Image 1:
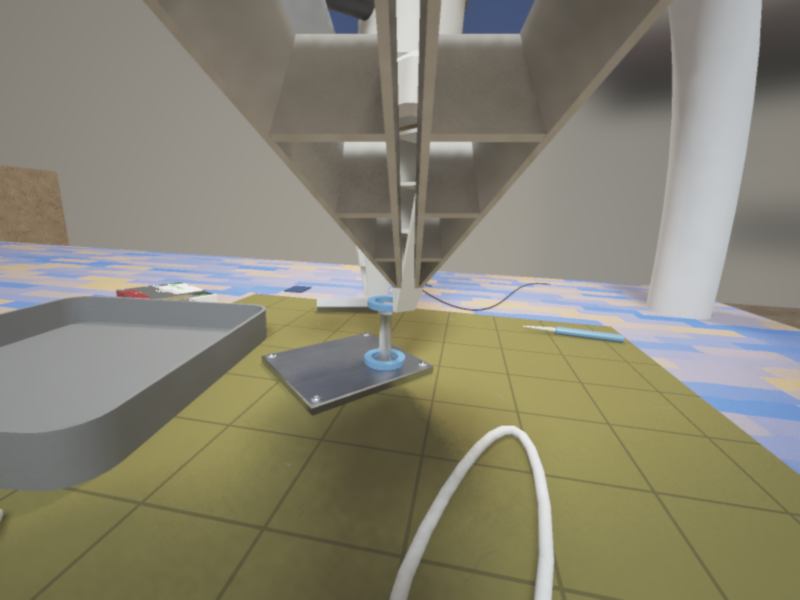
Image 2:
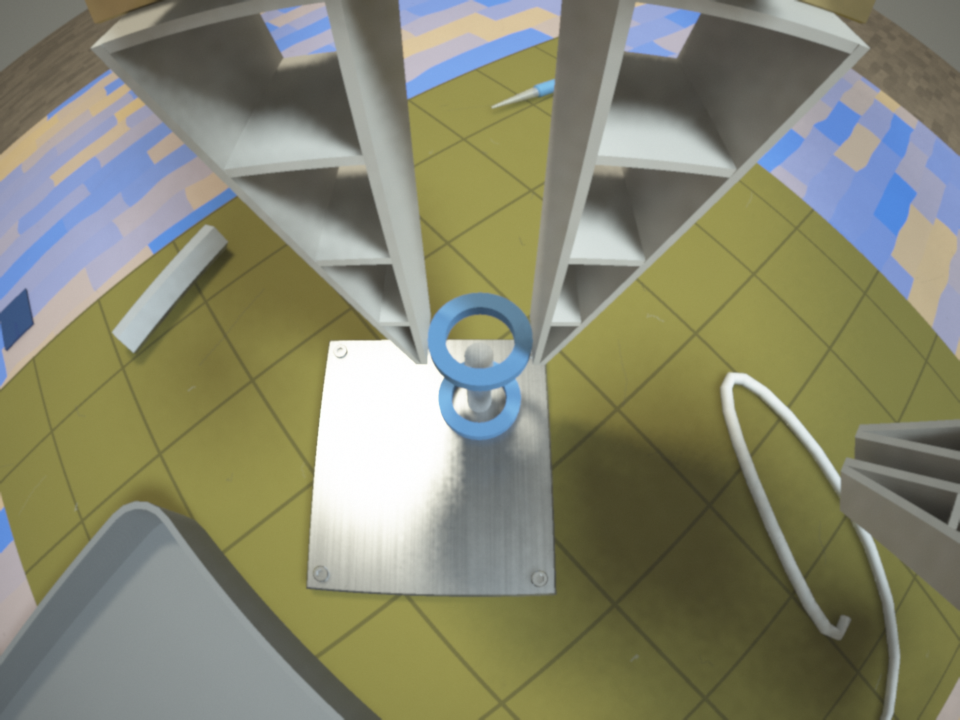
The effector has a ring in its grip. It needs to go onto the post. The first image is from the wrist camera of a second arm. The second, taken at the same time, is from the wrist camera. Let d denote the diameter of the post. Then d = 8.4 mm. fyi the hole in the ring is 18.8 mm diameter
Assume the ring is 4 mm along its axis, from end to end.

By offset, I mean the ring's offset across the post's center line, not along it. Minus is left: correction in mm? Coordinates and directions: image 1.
-1 mm
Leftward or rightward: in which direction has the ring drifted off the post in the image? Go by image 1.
Rightward
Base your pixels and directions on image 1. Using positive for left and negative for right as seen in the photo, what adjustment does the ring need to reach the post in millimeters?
+1 mm
